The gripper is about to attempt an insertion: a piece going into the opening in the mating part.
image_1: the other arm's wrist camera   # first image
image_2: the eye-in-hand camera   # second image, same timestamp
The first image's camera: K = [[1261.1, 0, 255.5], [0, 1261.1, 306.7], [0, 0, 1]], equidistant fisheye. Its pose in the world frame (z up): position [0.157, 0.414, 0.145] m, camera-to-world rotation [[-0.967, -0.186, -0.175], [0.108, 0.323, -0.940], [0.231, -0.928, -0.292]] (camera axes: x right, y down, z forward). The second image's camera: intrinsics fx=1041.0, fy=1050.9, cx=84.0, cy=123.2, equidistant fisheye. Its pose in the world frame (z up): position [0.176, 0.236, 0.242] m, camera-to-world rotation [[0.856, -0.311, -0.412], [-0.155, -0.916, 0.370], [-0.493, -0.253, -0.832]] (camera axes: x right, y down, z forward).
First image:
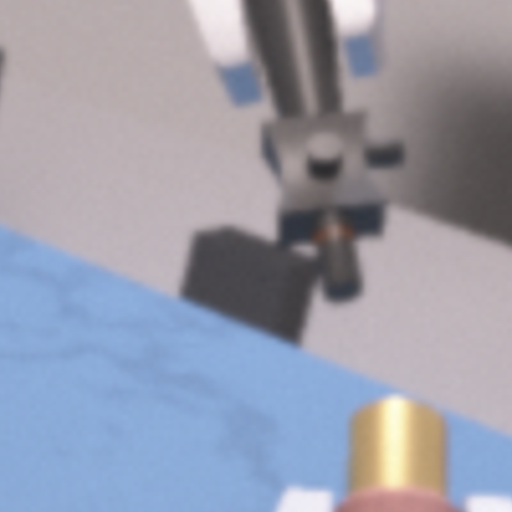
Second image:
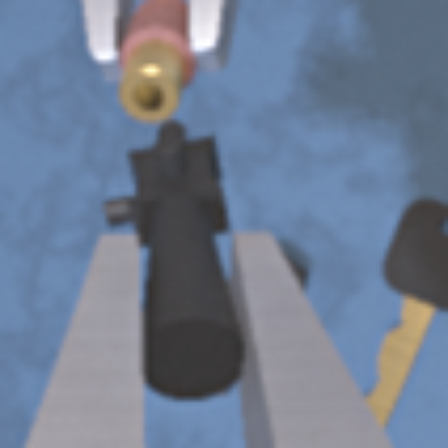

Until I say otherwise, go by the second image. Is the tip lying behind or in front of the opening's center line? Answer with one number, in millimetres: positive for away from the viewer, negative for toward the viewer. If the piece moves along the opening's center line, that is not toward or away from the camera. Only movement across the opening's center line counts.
-4

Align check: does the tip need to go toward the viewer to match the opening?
No

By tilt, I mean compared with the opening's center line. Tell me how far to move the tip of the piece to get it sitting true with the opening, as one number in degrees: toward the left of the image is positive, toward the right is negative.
-9°

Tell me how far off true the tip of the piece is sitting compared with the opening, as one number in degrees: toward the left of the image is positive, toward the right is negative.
9°

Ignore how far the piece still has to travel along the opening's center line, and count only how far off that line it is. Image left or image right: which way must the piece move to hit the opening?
Image left

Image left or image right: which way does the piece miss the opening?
Image right

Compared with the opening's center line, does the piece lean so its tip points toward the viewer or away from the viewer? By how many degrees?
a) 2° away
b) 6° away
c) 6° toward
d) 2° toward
b

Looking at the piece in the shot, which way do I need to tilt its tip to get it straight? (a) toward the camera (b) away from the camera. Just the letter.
a
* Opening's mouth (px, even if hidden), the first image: [397, 420]
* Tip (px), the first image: [343, 293]
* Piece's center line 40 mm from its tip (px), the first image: [292, 20]
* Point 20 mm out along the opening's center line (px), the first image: [398, 259]
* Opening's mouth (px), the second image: [148, 97]
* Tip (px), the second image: [172, 133]
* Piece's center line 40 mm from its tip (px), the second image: [187, 310]
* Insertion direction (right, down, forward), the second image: [0.20, -0.54, 0.82]
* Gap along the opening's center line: 14 mm
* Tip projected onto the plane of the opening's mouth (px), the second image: [183, 83]
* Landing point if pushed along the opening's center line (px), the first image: [339, 409]

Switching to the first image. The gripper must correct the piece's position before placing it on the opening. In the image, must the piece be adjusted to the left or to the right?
To the right
